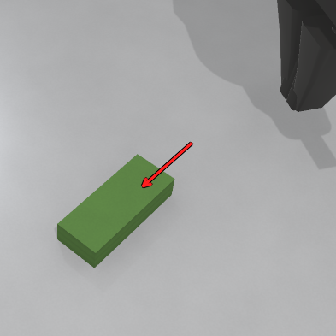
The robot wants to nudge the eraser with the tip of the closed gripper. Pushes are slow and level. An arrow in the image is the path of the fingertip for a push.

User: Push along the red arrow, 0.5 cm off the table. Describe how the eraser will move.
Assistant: It slides along with almost no turn.
